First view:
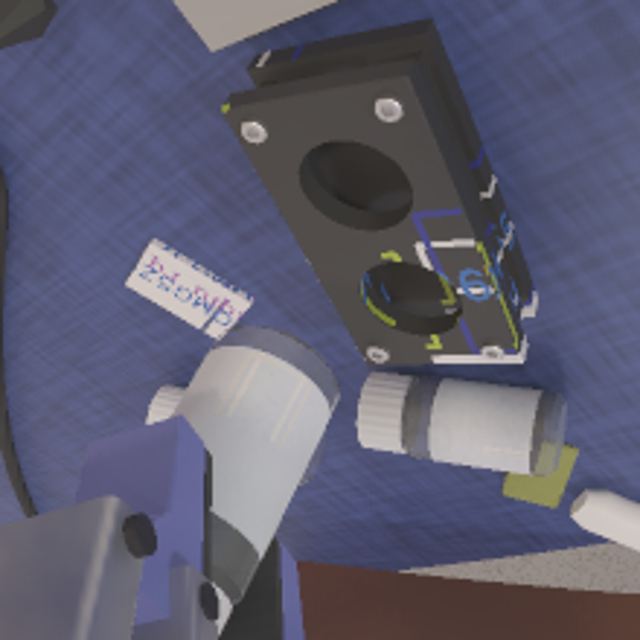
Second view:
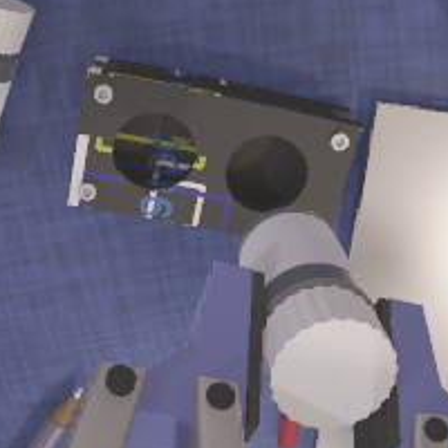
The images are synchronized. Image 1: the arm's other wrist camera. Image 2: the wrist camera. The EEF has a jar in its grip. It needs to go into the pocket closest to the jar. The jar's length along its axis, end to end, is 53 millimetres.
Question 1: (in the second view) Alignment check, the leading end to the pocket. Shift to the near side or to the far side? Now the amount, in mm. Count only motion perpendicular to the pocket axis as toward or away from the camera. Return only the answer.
near side, 2 mm
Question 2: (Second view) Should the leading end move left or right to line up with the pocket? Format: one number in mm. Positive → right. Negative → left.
0
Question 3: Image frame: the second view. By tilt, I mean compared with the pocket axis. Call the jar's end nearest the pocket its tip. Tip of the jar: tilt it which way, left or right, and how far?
3° to the right
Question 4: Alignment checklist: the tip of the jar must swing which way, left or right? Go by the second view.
right
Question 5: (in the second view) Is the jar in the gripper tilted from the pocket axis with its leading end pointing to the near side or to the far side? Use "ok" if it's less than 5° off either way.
ok
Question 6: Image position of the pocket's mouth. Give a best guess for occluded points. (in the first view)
(355, 187)
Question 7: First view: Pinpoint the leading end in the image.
(281, 362)
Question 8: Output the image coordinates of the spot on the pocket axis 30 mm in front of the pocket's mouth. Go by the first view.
(305, 299)
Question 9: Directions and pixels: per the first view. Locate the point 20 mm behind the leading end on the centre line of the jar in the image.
(228, 461)
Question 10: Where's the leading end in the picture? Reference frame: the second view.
(286, 249)
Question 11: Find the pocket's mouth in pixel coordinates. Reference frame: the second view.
(266, 174)
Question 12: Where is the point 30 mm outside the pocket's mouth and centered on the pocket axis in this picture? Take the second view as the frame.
(277, 217)
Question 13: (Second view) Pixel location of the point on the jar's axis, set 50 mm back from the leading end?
(331, 367)
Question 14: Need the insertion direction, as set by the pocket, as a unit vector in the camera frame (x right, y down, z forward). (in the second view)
[-0.15, -0.52, 0.84]
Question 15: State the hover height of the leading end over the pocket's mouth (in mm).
45 mm
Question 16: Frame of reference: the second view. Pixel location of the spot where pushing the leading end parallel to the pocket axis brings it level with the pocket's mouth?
(268, 179)
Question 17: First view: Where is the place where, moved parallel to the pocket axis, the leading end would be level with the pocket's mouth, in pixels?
(359, 183)
